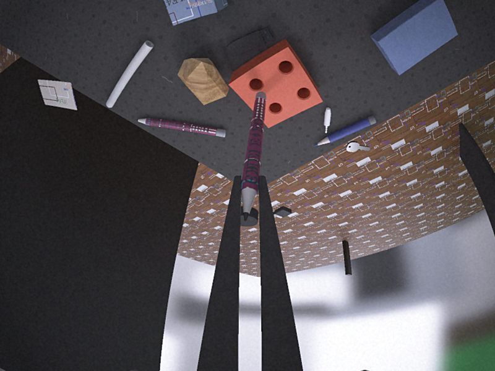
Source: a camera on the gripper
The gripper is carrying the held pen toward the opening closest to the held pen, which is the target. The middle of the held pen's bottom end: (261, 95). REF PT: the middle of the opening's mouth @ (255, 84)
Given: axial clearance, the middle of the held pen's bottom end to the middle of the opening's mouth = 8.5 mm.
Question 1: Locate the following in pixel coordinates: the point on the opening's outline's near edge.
(256, 79)

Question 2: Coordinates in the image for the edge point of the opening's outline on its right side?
(262, 85)

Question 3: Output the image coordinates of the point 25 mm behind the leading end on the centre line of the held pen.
(259, 108)

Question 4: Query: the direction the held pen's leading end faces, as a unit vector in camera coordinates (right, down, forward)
[0.10, -0.79, 0.60]

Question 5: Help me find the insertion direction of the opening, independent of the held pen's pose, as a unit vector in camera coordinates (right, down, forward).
[0.07, -0.82, 0.57]

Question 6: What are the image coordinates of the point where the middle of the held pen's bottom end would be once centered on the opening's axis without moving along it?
(255, 88)

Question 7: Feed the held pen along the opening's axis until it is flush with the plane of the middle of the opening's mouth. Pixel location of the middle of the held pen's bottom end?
(261, 91)

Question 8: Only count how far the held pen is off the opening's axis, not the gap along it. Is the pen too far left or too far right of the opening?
right

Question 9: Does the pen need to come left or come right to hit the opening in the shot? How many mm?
Left, 5.9 mm

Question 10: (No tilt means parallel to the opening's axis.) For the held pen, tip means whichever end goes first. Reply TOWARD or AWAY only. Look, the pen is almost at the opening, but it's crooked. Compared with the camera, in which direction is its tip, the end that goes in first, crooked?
AWAY

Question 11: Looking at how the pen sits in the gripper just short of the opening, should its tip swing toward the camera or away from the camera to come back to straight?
Its tip should swing 2.3° toward the camera.

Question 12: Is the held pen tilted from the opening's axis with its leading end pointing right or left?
Right

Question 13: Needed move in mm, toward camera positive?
7.3 mm

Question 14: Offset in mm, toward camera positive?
-7.3 mm

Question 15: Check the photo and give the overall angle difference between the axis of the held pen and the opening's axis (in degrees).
3.0
